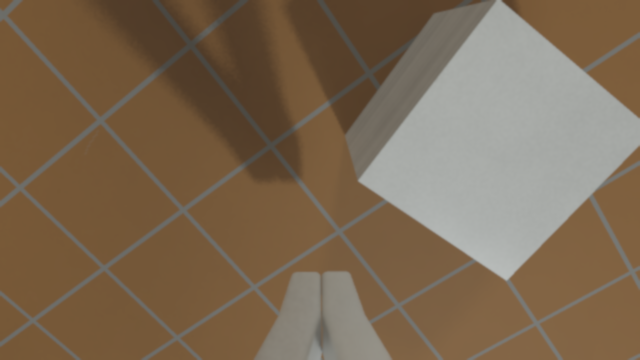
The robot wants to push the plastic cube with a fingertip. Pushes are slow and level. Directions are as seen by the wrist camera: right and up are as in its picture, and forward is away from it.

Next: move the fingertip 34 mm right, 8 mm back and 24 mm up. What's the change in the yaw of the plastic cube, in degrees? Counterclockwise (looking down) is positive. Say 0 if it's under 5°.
20
